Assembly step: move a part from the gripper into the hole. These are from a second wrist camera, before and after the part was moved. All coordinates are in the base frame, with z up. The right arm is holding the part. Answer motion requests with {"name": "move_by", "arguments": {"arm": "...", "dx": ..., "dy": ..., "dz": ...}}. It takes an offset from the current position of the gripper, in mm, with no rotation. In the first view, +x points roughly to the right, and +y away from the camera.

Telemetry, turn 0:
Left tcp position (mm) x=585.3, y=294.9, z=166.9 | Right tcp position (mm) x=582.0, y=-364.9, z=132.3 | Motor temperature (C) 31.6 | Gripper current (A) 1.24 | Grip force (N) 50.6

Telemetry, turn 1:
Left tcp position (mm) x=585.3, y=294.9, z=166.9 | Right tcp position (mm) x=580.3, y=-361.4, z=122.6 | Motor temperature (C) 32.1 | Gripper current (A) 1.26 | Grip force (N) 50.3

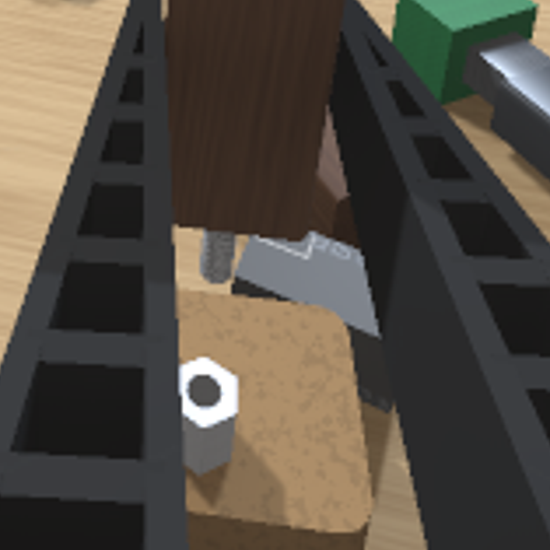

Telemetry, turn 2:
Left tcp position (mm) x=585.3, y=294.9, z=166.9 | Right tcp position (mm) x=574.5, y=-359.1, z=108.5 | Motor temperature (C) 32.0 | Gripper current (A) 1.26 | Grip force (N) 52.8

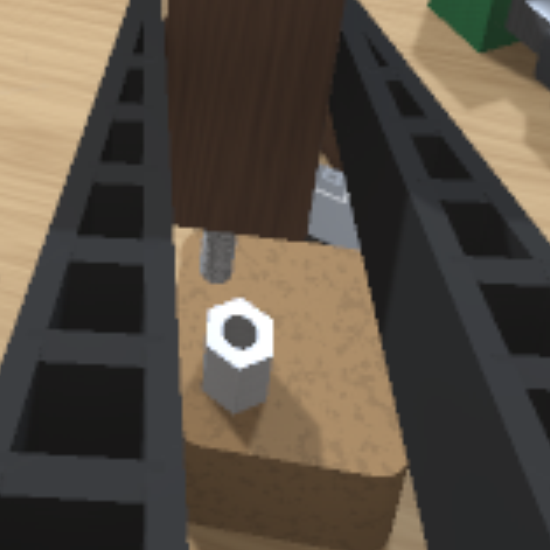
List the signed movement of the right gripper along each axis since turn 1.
x=-5.8, y=2.3, z=-14.1
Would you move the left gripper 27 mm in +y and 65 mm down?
{"name": "move_by", "arguments": {"arm": "left", "dx": 0.0, "dy": 27.0, "dz": -65.0}}
